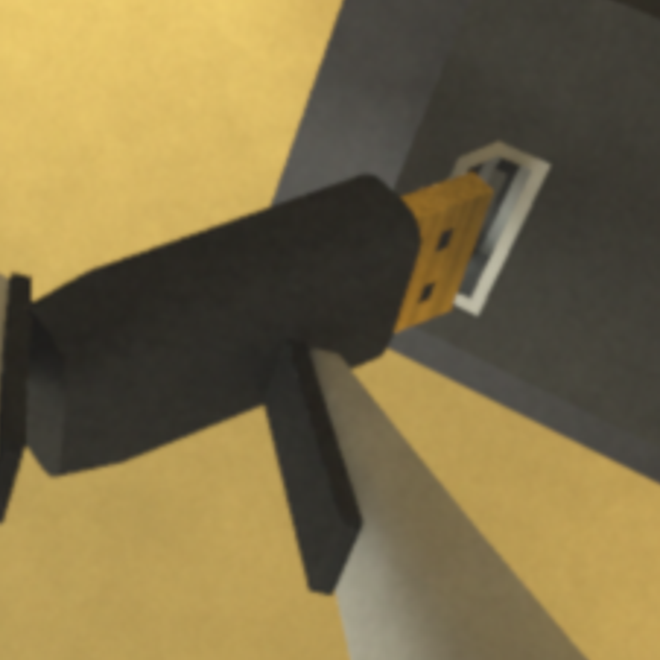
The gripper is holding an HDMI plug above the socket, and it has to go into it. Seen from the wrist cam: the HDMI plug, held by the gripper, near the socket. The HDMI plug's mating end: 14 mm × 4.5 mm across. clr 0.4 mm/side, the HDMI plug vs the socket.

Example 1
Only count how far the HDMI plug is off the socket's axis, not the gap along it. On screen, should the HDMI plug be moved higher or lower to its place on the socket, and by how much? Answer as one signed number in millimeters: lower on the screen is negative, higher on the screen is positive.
-3.5 mm

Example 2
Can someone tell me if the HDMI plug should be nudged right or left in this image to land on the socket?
It should be nudged left.

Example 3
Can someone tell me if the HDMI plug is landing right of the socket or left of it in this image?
It's landing right of it.

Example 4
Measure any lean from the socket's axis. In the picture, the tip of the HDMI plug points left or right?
right
